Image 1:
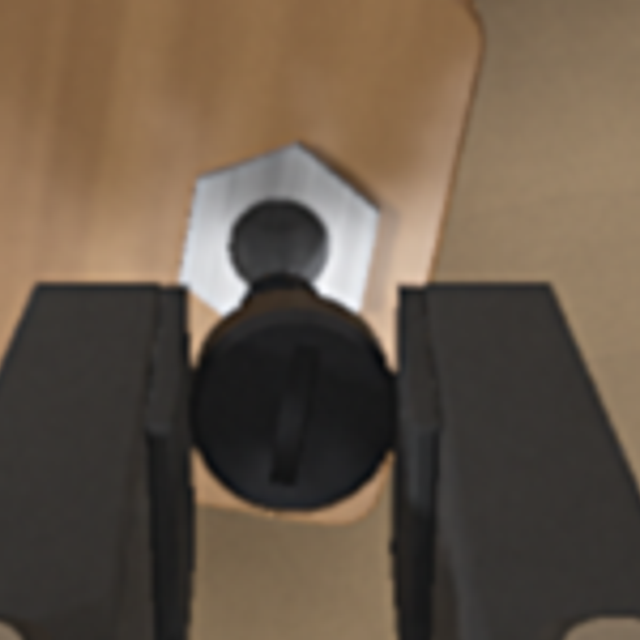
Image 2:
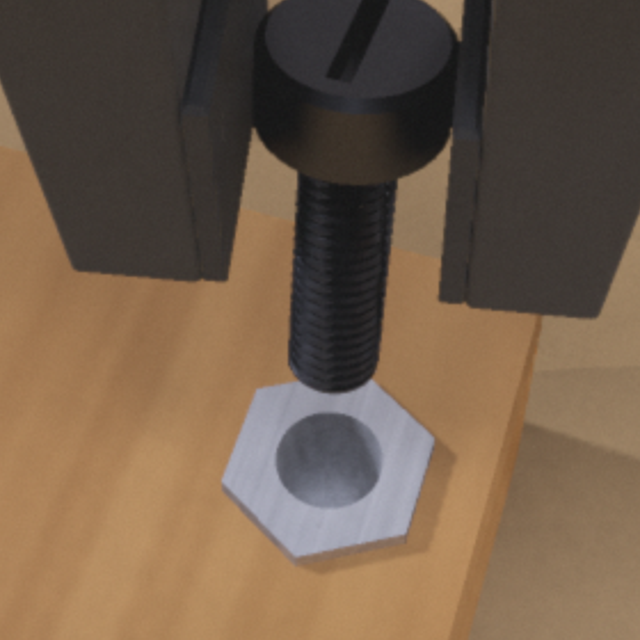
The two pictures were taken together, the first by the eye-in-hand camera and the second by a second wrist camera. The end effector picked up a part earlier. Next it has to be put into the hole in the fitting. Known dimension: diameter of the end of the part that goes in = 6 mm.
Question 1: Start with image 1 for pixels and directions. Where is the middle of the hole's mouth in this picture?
x=279, y=247

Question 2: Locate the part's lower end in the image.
x=281, y=312

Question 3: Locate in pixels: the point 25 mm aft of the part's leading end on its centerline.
x=293, y=406

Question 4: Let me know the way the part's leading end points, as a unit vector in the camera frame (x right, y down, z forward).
[-0.03, -0.24, 0.97]

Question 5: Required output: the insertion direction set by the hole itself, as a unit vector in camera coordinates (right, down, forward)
[-0.01, -0.40, 0.92]

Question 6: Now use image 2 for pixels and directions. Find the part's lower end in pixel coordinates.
x=333, y=360

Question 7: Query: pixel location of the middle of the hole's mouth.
x=329, y=459

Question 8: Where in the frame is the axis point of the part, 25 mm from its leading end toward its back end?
x=356, y=63

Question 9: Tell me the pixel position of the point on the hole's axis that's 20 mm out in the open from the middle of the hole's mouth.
x=333, y=301

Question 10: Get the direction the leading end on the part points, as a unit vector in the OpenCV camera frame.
[-0.06, 0.76, 0.65]

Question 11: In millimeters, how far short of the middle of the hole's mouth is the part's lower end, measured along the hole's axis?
13.2 mm

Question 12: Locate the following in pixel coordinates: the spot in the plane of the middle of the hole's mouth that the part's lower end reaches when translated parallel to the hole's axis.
x=330, y=460

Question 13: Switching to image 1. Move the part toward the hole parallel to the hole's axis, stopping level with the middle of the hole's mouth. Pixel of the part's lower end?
x=280, y=247

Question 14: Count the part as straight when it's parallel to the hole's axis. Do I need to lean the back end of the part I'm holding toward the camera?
No.

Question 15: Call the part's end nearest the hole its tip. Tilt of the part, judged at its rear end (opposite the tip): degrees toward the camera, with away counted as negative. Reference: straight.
9°

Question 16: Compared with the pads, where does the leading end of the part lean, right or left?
left

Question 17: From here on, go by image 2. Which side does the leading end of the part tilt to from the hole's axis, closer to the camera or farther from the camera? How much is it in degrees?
closer, 9°
